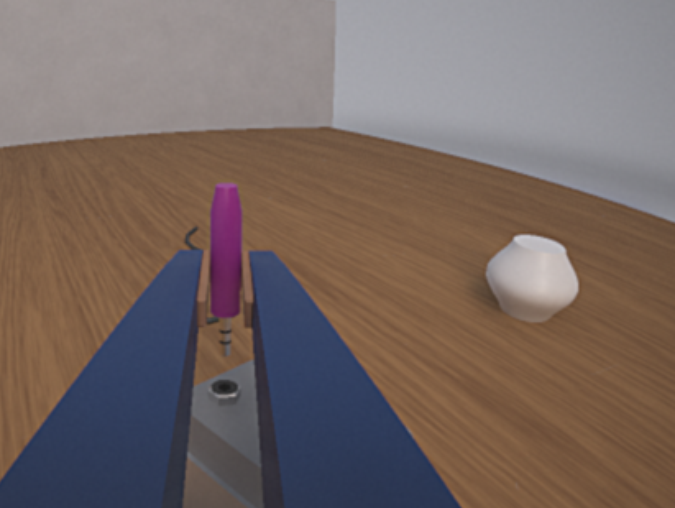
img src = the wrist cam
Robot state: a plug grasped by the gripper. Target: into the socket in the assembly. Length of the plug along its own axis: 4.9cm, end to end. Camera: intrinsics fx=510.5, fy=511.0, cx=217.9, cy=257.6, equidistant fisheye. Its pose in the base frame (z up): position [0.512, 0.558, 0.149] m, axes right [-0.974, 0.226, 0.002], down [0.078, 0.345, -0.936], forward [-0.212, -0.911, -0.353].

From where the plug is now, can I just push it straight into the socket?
Yes. It's lined up and straight, so slide it straight in.
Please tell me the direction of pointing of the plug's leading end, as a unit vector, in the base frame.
[0.00, 0.00, -1.00]
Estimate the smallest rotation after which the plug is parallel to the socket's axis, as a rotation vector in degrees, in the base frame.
[0, 0, 0]
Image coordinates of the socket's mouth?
(224, 387)
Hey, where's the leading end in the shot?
(224, 354)
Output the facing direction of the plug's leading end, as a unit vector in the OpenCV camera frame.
[0.00, 0.93, 0.36]
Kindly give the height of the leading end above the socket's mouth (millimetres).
11.9
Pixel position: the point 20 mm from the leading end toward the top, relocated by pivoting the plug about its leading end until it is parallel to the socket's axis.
(225, 291)
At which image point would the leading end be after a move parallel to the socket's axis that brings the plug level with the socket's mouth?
(224, 387)
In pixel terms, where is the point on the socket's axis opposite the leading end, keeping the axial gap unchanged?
(224, 353)
